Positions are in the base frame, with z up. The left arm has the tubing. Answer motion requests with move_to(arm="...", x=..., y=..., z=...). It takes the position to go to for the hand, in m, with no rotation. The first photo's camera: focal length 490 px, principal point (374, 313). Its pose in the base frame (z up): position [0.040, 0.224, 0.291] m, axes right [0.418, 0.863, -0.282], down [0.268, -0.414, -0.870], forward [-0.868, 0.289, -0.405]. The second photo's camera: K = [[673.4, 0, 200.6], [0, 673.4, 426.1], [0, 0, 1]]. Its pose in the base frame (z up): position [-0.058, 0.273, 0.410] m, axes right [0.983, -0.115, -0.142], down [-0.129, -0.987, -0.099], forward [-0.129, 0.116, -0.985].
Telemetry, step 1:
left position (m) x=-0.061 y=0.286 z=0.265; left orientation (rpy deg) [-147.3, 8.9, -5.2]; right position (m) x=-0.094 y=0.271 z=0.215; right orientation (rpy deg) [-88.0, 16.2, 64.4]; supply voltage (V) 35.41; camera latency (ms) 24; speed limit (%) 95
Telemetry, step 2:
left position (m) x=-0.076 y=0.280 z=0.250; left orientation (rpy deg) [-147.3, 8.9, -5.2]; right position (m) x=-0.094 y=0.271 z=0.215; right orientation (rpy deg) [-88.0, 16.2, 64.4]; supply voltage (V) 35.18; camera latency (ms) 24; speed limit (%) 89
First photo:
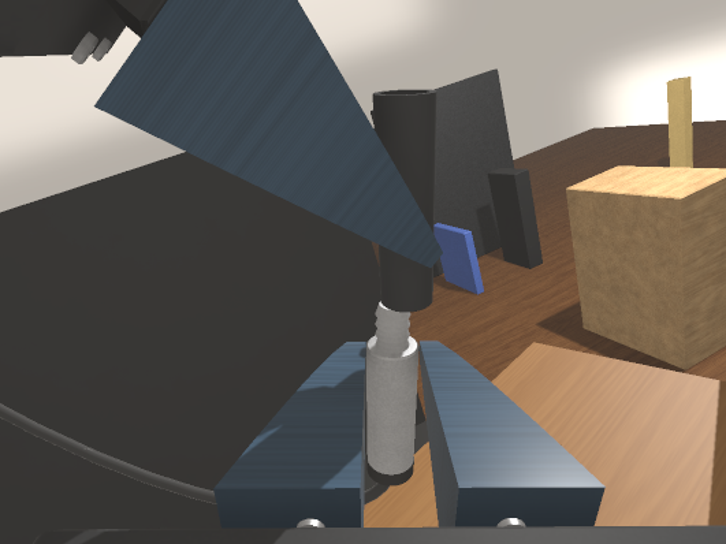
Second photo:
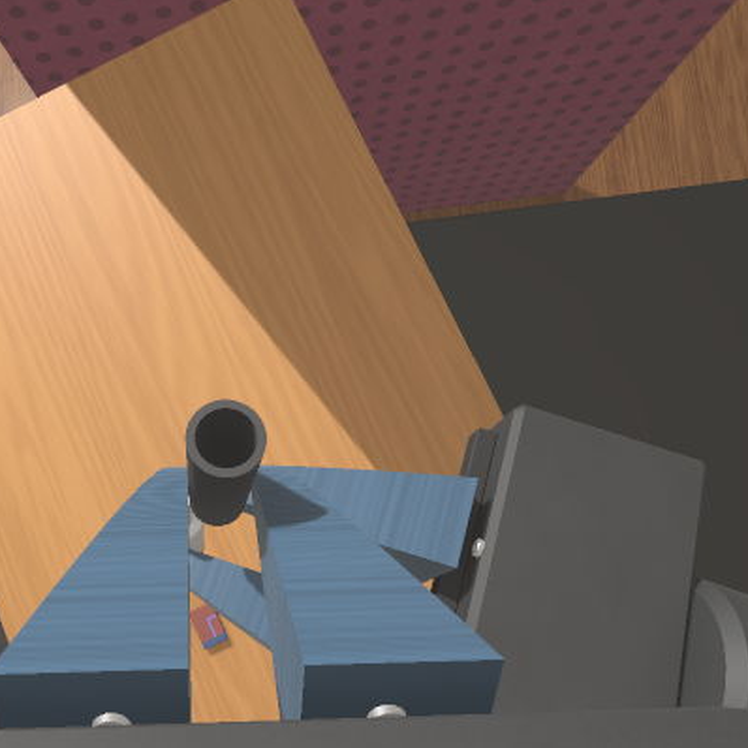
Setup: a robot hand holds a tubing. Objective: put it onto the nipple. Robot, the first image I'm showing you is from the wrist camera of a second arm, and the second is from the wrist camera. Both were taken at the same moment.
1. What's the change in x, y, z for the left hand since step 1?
x=-0.015 y=-0.006 z=-0.015

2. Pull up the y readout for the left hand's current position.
0.280

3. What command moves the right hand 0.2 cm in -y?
move_to(arm="right", x=-0.094, y=0.269, z=0.215)

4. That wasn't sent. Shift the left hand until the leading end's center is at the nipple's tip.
move_to(arm="left", x=-0.089, y=0.281, z=0.245)
